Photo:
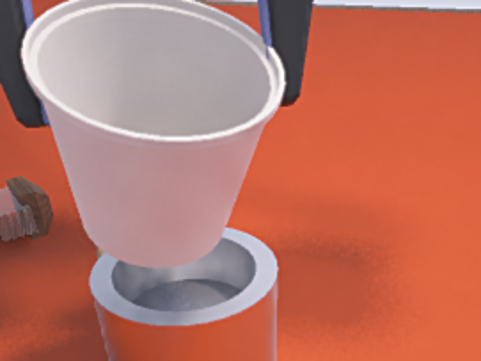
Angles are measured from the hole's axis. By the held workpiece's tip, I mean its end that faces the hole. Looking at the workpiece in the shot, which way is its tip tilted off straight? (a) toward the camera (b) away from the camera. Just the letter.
b

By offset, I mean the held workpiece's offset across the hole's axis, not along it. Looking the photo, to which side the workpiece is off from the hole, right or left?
Left

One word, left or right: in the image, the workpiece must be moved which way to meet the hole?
right

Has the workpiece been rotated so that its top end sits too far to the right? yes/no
yes
